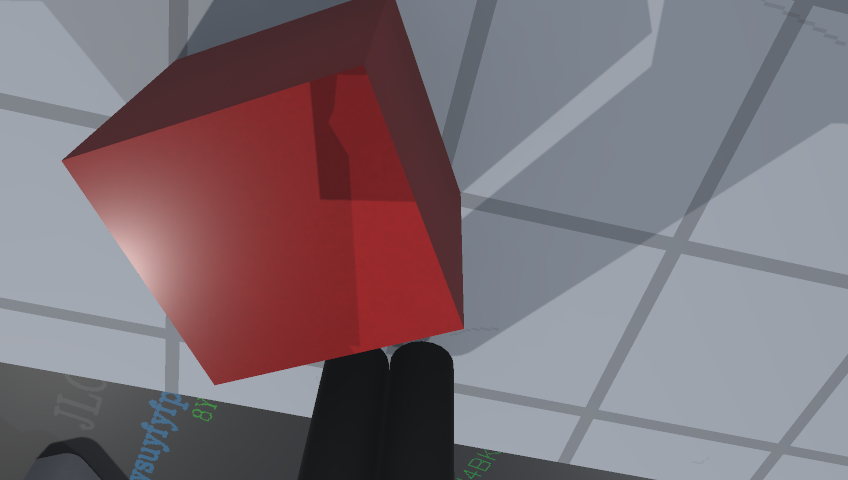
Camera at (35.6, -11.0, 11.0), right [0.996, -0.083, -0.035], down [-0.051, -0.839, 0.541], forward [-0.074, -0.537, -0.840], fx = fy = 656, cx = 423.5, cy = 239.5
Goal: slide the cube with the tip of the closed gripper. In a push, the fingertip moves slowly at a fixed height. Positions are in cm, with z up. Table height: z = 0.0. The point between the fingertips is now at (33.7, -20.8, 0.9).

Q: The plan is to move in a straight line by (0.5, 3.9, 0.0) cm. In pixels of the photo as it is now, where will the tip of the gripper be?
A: (392, 210)

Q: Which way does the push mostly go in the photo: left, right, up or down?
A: up

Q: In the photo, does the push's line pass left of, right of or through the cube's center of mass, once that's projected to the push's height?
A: Right of it

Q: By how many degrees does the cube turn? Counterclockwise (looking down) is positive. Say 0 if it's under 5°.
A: 9

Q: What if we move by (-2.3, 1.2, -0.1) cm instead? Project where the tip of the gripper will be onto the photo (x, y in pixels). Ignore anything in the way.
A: (272, 332)

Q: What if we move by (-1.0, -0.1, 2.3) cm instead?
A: (328, 466)

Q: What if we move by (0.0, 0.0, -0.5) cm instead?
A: (391, 356)
